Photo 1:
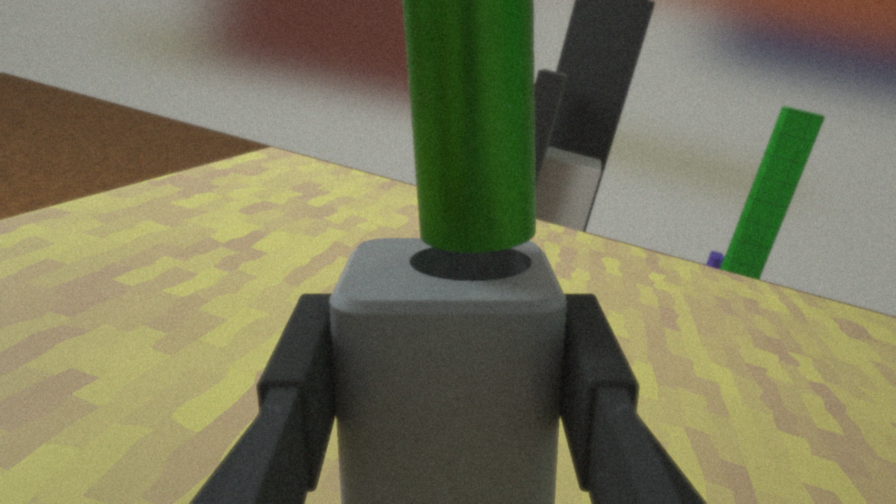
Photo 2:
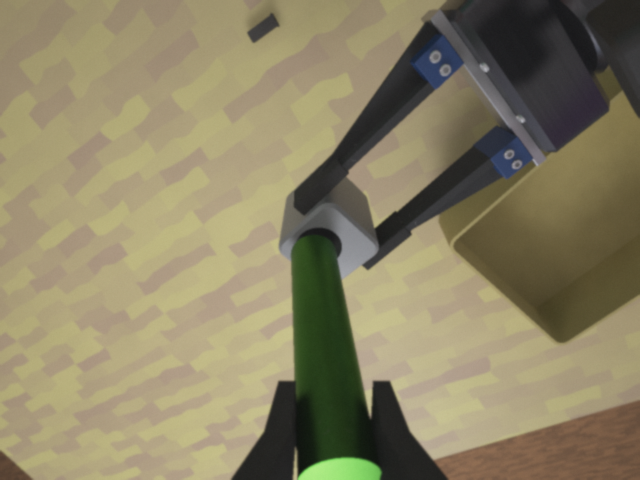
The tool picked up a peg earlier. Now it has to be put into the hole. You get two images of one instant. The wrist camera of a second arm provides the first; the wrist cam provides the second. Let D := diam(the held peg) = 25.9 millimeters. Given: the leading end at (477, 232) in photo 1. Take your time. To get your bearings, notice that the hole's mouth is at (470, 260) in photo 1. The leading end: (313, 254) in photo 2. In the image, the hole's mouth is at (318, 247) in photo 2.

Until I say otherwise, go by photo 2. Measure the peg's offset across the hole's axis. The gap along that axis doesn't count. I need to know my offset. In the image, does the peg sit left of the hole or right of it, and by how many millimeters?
Left of it, 3.1 mm
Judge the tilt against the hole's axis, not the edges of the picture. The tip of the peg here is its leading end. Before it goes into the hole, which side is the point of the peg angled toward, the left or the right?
It's angled toward the left.
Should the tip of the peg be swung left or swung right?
It should be swung right.
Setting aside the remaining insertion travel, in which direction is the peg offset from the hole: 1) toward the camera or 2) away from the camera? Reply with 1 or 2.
2
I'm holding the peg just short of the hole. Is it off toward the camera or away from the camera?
It's off away from the camera.
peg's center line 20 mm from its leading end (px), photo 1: (473, 143)
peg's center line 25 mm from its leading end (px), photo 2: (316, 281)
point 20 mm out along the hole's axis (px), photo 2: (318, 268)
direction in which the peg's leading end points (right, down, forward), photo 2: [-0.08, -0.54, 0.84]
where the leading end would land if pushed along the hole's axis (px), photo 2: (313, 248)
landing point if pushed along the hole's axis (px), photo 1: (477, 256)
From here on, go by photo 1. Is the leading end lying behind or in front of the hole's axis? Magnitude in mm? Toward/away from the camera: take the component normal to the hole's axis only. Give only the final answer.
2.7 mm behind
